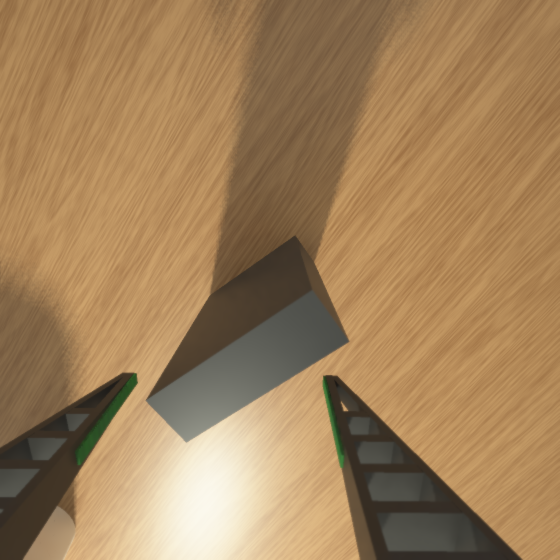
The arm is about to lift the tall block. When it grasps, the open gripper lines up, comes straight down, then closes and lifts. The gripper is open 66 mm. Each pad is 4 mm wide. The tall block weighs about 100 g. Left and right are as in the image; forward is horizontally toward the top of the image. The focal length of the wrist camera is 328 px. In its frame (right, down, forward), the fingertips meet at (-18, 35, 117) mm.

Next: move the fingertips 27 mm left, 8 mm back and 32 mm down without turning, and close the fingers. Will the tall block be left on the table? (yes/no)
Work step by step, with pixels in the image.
Open fingertips: (110, 353) and (254, 355)
Their height above the table: 48 mm
Way in: clear.
The fingers overlap it by 49 mm from their tips.
They only catch its edge, so the first finger pushes it aside.
Answer: yes
